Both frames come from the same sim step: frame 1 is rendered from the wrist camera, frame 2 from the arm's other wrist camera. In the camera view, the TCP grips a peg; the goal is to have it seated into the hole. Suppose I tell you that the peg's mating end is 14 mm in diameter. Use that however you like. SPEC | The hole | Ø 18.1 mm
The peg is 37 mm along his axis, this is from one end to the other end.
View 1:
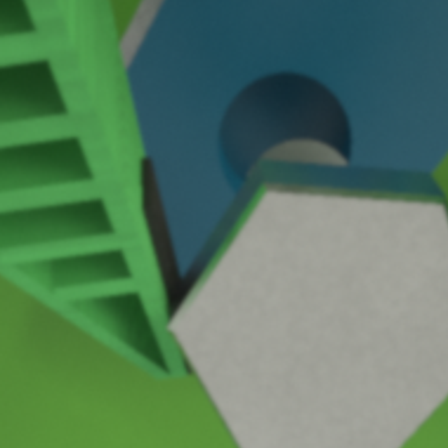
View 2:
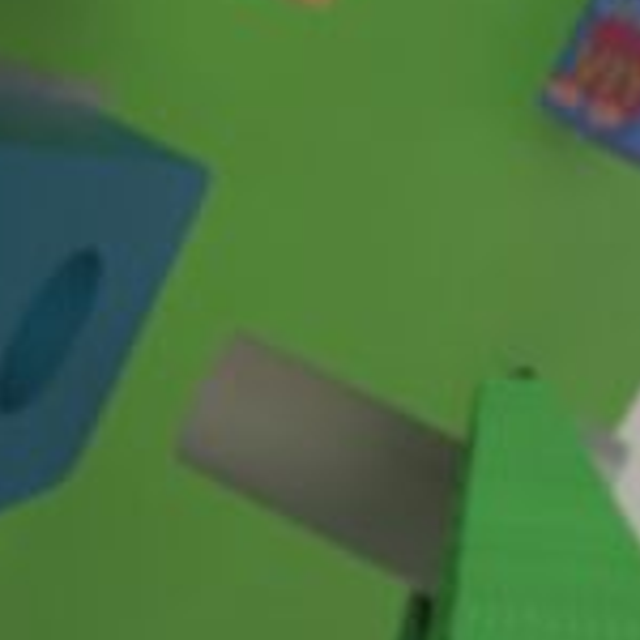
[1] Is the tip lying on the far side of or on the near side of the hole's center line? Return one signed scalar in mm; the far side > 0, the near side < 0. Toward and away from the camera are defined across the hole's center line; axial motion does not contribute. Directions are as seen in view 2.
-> 0
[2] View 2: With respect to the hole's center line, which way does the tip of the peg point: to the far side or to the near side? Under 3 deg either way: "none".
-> none
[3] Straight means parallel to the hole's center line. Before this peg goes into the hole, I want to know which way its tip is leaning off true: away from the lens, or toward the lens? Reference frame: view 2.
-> Away from the lens
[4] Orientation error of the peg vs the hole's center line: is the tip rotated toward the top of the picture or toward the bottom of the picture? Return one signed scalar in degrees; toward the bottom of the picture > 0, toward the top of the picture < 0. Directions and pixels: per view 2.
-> 1
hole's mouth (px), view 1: (284, 147)
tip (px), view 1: (299, 202)
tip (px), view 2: (213, 396)
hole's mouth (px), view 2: (49, 331)
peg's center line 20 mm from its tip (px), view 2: (400, 493)
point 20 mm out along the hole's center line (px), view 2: (229, 429)
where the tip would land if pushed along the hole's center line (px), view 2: (60, 313)
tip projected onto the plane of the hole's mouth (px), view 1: (294, 159)
